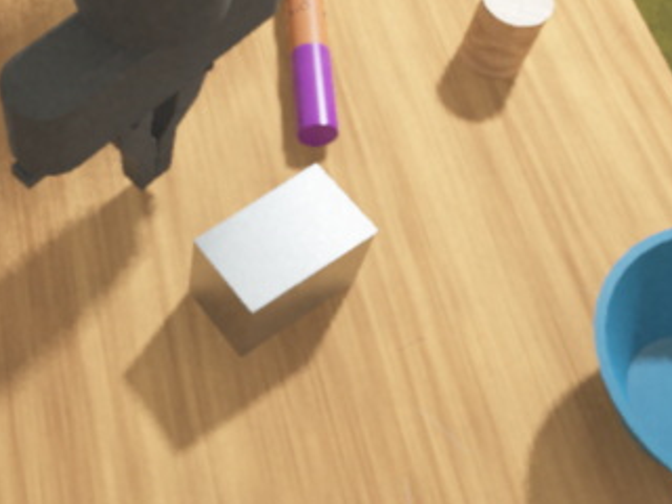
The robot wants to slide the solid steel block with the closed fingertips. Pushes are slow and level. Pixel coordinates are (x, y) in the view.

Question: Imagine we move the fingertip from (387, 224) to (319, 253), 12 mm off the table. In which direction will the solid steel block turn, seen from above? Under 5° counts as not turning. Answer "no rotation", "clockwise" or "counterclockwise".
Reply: no rotation
